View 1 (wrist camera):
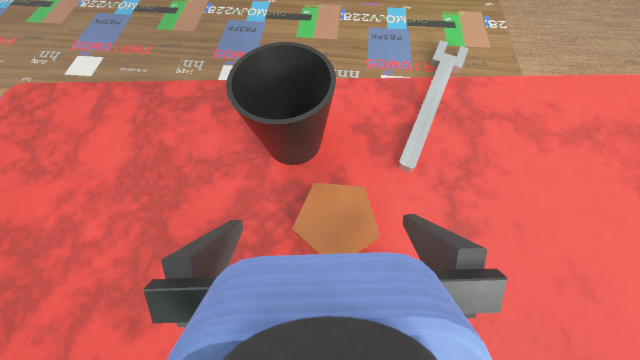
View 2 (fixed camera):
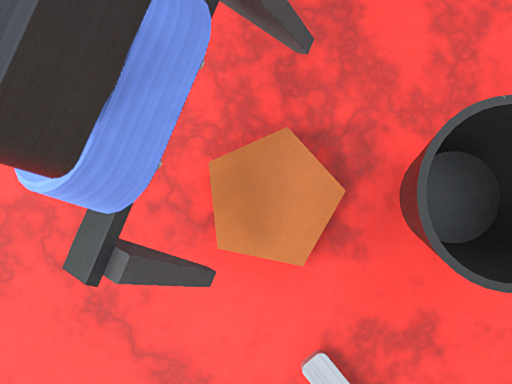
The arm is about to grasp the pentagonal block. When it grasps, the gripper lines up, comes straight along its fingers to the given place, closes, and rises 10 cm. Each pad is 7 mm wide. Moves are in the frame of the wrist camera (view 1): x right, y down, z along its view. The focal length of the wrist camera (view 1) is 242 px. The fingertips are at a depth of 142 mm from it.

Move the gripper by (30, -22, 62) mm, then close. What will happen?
It slips out of the fingers as they lift.

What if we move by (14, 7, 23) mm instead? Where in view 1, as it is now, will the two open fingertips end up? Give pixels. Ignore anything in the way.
(273, 228) and (411, 224)

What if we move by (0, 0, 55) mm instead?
(264, 212) and (379, 208)

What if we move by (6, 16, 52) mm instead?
(271, 232) and (388, 229)

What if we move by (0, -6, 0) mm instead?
(242, 215) and (402, 209)
